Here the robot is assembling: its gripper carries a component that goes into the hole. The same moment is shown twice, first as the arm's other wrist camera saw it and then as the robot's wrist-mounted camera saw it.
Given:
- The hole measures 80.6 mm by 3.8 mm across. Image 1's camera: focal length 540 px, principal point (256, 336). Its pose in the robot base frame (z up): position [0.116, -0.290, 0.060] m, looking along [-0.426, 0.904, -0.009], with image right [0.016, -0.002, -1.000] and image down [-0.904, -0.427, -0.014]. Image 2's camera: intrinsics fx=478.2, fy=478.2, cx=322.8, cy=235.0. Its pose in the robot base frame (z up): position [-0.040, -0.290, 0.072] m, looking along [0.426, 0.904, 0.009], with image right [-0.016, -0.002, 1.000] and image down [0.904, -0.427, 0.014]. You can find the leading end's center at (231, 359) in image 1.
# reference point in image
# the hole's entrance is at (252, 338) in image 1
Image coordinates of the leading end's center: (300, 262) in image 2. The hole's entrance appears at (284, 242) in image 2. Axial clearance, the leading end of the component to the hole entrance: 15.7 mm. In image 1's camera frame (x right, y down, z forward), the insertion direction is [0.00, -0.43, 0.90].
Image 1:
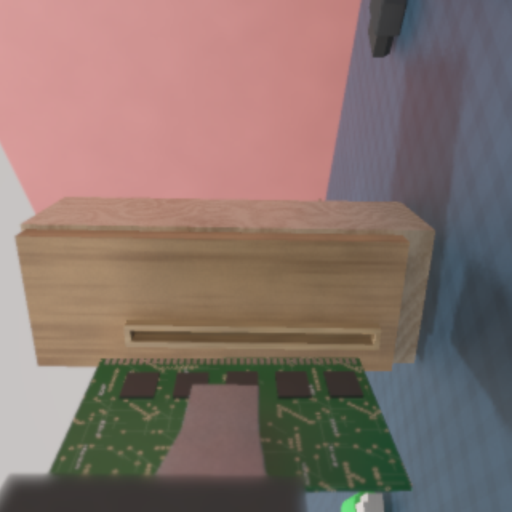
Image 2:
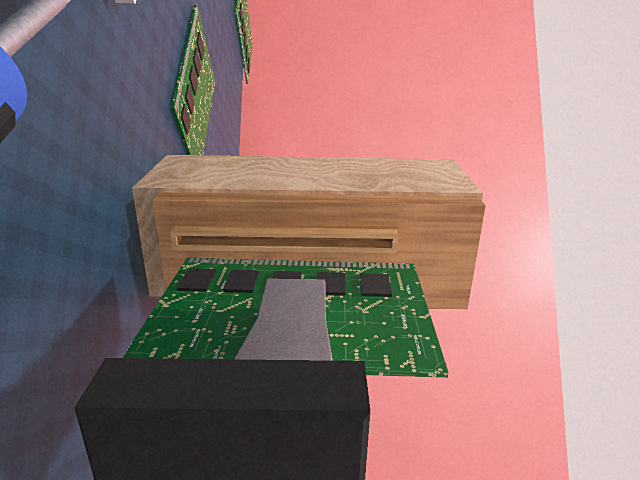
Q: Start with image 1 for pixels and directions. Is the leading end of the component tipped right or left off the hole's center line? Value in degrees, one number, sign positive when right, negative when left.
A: -2
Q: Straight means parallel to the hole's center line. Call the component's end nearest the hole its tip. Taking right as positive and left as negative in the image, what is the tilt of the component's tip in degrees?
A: -2°
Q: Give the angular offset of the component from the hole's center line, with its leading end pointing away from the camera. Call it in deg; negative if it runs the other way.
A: -1
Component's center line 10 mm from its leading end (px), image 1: (230, 376)
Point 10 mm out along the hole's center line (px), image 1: (252, 351)
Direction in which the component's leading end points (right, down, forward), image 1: [-0.03, -0.45, 0.89]
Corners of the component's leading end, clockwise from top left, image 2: (192, 257), (408, 263), (408, 267), (192, 261)
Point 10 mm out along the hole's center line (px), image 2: (282, 254)
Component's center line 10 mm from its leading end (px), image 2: (297, 276)
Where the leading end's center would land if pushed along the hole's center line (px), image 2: (301, 242)
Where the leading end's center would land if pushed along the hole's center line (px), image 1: (233, 337)
